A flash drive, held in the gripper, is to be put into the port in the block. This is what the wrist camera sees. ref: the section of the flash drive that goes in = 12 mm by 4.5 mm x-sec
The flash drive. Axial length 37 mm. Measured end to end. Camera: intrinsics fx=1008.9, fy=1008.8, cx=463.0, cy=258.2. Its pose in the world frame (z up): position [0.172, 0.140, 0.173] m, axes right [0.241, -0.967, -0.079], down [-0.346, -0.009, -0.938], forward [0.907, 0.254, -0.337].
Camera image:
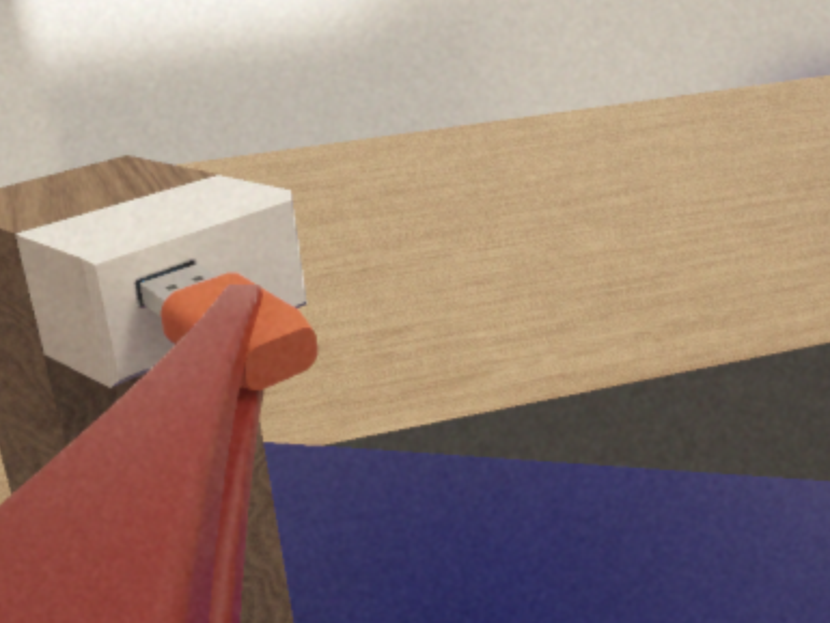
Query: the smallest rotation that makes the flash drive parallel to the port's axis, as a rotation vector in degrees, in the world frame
[-6, 3, 5]
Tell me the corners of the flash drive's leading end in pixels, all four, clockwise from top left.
(139, 282), (198, 263), (201, 284), (142, 304)
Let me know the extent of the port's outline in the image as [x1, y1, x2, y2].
[134, 259, 199, 307]
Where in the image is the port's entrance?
(167, 282)
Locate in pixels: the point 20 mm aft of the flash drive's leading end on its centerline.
(227, 321)
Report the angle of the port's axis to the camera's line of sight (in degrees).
34
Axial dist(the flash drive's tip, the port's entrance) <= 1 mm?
yes
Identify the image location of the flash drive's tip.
(171, 283)
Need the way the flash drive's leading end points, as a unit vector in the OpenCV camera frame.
[-0.68, -0.31, 0.66]
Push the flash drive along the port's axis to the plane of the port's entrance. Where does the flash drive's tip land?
(168, 282)
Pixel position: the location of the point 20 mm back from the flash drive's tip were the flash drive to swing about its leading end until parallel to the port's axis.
(233, 305)
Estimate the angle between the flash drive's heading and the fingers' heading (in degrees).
43
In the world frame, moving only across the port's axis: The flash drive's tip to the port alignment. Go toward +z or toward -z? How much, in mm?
0 mm
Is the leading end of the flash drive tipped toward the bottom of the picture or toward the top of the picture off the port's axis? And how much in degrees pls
9° up
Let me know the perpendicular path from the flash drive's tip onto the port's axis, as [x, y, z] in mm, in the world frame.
[-0.2, 0.1, 0.1]
